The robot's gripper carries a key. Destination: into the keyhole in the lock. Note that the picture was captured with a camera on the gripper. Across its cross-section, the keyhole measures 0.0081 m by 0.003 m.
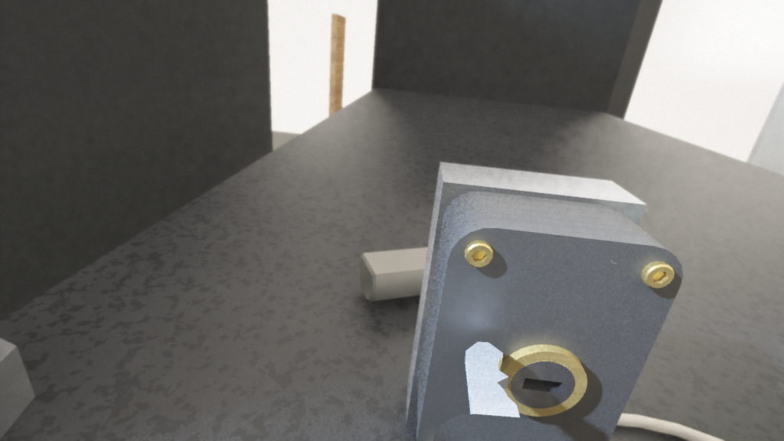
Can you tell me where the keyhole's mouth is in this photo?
x=542, y=385

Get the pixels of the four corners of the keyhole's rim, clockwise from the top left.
x=525, y=377, x=563, y=382, x=559, y=393, x=521, y=388

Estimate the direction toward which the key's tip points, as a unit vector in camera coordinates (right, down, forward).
[0.10, -0.36, 0.93]

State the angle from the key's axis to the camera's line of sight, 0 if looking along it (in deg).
39 degrees

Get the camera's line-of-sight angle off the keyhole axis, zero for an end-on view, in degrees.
48 degrees

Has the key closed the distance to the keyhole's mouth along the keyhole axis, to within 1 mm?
Yes

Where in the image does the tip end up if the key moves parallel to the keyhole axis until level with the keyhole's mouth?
x=482, y=346

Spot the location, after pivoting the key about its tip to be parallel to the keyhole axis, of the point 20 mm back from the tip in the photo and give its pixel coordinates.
x=500, y=433

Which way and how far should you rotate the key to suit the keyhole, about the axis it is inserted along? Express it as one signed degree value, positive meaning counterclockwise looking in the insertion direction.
-6°

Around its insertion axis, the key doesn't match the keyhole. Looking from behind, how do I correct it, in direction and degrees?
Clockwise by 6°

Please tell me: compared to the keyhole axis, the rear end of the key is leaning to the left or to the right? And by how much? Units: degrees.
Left, 1 degree

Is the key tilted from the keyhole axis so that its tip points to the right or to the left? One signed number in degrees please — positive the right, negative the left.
1

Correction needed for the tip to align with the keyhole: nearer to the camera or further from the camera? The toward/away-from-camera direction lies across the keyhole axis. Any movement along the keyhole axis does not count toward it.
Further

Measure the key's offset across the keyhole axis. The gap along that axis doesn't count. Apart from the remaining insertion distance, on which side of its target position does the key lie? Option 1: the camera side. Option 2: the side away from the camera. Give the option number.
1

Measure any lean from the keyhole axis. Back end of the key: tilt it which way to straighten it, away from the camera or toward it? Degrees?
Away from the camera, 2°
